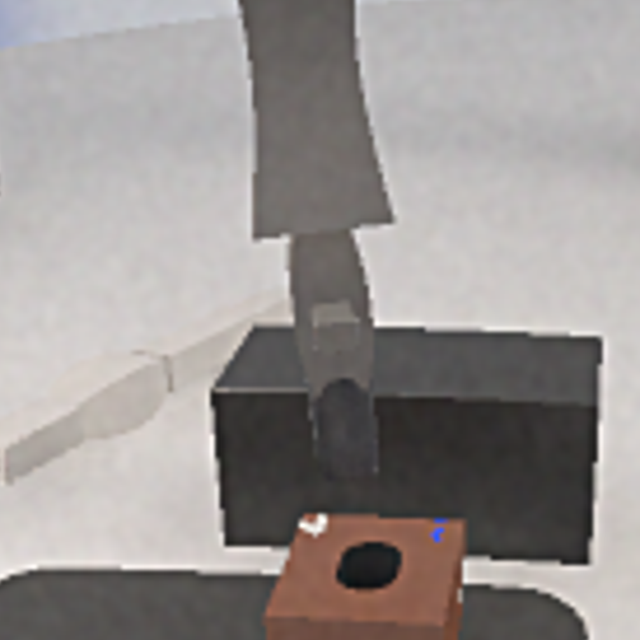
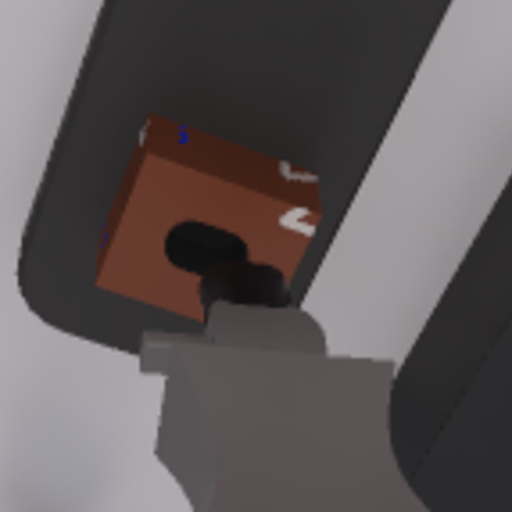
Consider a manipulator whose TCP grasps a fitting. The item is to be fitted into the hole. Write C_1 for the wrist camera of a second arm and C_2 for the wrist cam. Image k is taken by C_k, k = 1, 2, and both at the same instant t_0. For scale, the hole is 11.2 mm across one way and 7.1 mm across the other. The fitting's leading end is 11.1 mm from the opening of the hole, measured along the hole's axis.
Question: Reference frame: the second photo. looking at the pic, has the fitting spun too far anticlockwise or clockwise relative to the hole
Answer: anticlockwise
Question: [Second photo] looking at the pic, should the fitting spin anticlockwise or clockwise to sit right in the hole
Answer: clockwise
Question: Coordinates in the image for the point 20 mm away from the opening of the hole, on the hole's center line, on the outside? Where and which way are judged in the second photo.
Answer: [208, 332]
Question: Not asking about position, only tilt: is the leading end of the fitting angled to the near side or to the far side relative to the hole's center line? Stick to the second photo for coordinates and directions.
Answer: Far side
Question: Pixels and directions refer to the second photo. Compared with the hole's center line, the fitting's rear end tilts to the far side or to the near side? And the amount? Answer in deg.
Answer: 3° to the near side
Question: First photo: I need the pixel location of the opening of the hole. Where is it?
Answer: [369, 565]
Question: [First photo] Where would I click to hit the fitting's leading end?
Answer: [348, 463]
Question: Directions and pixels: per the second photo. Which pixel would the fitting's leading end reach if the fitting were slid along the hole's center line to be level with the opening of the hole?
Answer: [239, 242]
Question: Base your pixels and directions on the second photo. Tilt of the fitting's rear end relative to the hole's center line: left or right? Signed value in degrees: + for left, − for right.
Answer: -5
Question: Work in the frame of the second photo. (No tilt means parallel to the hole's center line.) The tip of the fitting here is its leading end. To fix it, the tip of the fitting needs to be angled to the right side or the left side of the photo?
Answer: It needs to be angled to the right side.
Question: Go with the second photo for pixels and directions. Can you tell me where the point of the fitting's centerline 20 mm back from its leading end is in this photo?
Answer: [262, 366]
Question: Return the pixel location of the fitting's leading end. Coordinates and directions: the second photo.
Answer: [242, 286]
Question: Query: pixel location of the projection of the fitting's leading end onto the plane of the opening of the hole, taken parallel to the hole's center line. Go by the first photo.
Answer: [351, 549]
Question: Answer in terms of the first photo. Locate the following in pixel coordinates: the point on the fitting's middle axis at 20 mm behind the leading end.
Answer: [328, 292]
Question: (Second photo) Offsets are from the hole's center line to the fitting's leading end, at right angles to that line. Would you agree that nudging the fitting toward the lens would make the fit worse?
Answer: Yes
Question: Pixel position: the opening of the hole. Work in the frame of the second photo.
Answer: [206, 251]
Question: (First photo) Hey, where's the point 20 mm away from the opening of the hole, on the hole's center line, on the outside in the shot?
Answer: [363, 404]
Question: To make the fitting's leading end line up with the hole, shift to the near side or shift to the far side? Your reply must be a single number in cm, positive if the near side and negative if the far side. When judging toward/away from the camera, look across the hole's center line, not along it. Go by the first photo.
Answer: +0.39
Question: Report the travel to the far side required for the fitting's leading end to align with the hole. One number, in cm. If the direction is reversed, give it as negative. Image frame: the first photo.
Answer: -0.39
